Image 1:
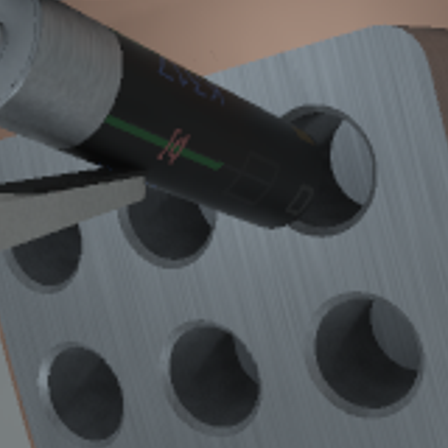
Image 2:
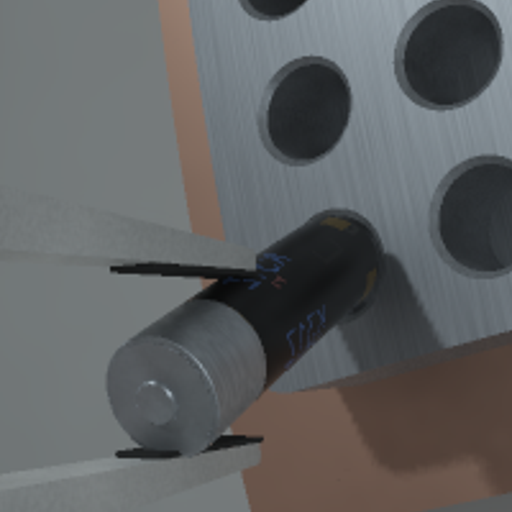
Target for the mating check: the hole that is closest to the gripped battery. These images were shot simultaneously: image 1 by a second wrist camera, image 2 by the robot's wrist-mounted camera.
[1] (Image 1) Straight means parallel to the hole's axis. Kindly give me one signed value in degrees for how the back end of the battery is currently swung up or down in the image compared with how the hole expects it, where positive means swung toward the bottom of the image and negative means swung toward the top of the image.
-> -22°

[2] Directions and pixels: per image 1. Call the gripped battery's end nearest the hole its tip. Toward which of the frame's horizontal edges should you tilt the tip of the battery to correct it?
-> Toward the top edge

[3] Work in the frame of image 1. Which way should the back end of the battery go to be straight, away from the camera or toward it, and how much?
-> Toward the camera, 3 degrees.

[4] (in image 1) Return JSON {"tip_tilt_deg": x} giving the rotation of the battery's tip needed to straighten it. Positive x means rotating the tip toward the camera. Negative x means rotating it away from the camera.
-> {"tip_tilt_deg": -3}

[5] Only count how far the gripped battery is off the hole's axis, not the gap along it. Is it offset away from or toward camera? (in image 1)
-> Away

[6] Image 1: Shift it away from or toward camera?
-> Toward

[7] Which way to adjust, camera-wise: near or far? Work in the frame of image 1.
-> Near.
